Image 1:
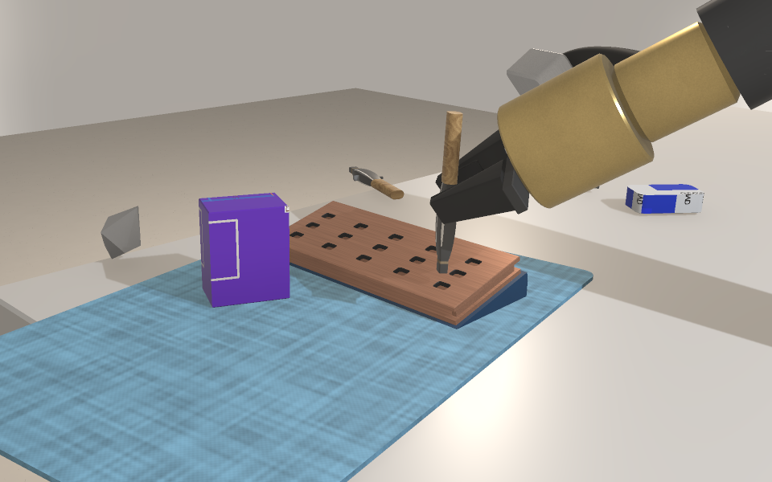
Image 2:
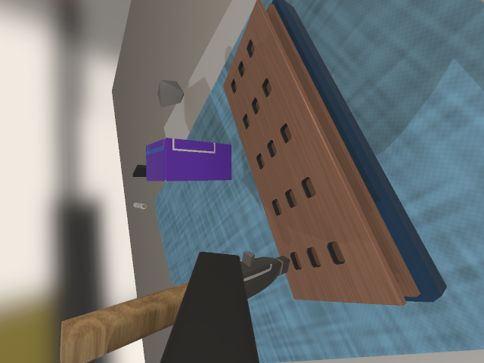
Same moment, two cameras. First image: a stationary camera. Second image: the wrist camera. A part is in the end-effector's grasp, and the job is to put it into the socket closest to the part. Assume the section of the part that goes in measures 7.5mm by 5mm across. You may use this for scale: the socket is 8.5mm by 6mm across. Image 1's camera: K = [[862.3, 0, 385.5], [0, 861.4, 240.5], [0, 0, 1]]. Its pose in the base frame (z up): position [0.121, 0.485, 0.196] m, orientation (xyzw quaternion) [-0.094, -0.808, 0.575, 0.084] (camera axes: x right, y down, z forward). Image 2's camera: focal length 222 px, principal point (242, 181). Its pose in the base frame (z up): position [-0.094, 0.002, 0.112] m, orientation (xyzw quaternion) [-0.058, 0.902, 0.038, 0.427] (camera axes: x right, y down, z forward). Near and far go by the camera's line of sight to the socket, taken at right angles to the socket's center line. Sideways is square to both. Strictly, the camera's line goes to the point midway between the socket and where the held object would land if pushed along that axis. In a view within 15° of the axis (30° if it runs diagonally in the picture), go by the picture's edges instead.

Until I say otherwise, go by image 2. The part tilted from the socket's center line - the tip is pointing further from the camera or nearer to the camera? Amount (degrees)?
further, 17°

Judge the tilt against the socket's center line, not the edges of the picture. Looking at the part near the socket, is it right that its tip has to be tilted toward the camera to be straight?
Yes

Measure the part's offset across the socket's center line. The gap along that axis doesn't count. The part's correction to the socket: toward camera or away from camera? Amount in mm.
Away from camera, 1.9 mm.

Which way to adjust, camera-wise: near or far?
Far.

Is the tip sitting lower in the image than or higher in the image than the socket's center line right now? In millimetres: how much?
higher, 0.3 mm

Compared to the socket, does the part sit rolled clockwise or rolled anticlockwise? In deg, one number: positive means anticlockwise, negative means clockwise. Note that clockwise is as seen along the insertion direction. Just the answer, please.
-37

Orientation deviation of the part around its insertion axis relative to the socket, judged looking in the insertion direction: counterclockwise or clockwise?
clockwise

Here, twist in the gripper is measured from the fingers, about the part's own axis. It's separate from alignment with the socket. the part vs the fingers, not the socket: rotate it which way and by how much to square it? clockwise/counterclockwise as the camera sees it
clockwise, 20°

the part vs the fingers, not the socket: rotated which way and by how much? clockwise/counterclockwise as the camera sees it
counterclockwise, 20°

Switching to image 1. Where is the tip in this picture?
(441, 271)

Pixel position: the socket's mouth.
(441, 285)

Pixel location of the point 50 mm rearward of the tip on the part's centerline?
(448, 184)

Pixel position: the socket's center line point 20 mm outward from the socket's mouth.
(438, 255)

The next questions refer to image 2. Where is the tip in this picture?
(285, 263)

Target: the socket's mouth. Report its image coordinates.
(295, 260)

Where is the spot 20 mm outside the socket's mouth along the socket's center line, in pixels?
(264, 272)

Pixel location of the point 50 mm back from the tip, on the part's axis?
(201, 295)

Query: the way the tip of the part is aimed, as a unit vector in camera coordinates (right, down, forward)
[0.74, 0.02, 0.67]

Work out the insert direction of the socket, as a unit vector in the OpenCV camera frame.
[0.88, -0.12, 0.45]

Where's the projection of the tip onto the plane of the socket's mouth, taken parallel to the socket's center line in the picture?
(297, 259)

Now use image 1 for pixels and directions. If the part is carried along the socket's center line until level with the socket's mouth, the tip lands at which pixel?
(443, 283)

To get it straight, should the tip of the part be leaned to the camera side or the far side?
Lean it 14° to the far side.

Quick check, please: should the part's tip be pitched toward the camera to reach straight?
No
